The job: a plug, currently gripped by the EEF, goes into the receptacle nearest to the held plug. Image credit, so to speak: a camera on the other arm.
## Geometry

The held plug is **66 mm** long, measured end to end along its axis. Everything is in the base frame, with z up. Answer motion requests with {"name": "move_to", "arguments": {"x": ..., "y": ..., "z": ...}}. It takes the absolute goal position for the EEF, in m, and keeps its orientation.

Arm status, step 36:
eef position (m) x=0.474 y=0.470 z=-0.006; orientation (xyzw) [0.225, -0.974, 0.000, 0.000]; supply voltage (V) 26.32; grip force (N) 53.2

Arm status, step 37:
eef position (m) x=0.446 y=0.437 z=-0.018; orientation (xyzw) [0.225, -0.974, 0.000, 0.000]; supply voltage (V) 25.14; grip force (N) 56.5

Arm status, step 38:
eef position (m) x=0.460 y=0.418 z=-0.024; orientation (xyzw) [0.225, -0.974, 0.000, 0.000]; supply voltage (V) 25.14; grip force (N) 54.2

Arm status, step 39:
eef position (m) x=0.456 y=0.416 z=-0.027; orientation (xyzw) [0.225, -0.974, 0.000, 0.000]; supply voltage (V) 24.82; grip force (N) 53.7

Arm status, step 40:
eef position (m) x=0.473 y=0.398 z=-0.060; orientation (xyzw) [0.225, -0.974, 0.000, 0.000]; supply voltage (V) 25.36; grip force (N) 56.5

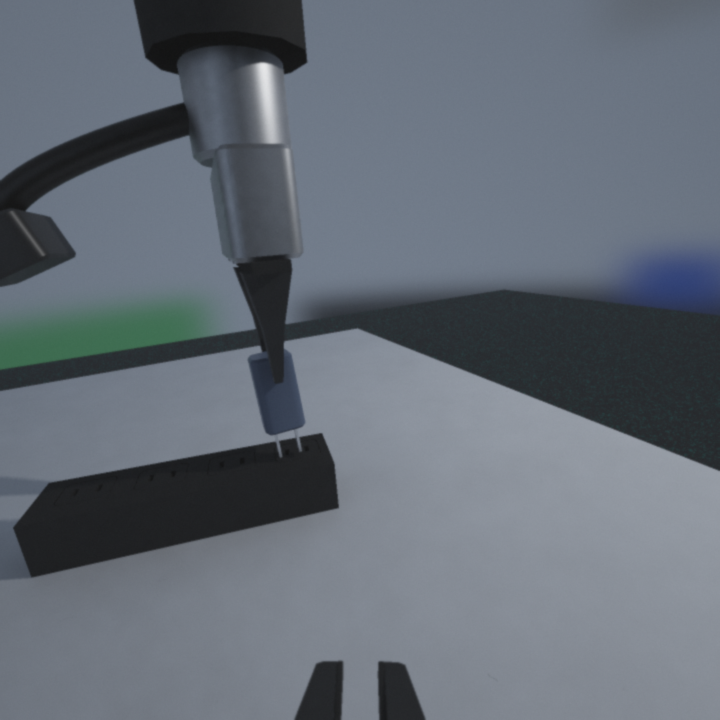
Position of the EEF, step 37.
x=0.446 y=0.437 z=-0.018
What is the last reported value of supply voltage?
25.36 V
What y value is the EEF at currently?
0.398 m
